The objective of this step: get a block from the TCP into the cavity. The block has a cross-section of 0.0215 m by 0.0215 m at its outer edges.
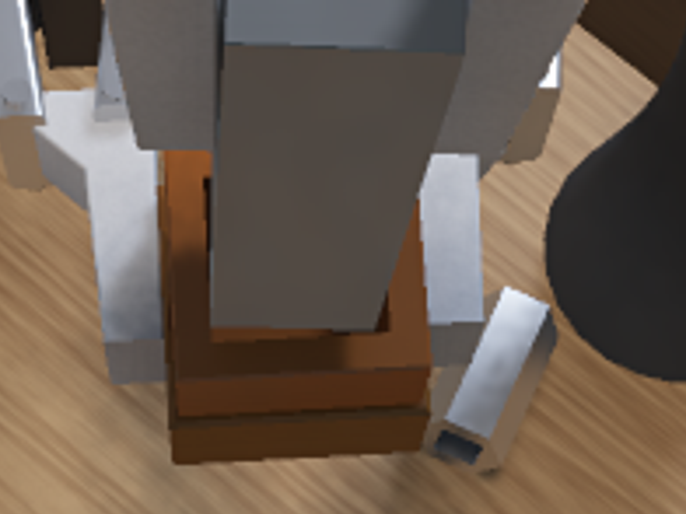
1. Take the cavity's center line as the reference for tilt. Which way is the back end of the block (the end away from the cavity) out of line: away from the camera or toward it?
Toward it
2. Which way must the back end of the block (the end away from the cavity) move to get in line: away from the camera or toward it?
Away from the camera
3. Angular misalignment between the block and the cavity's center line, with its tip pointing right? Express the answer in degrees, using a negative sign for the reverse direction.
-3
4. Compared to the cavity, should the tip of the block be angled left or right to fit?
Right.
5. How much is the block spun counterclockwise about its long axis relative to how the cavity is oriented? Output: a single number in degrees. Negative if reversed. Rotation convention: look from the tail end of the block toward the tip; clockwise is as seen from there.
-4
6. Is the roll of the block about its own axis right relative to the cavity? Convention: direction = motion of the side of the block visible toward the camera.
no
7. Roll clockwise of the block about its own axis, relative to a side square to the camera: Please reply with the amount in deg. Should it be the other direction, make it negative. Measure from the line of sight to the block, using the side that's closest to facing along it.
-9
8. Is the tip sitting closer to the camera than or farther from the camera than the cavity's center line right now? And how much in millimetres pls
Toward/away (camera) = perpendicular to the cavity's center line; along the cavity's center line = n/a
2.3 mm closer
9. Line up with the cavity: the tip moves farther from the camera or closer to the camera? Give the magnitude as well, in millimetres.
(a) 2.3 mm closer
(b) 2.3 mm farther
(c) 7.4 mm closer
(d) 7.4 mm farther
b
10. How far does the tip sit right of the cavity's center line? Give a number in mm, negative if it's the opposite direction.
-0.5
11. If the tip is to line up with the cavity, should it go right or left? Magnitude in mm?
0.5 mm right
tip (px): (292, 249)
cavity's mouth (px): (296, 253)
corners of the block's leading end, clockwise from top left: (211, 168), (374, 174), (373, 331), (209, 326)
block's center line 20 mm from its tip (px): (308, 154)
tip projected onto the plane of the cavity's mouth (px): (290, 269)
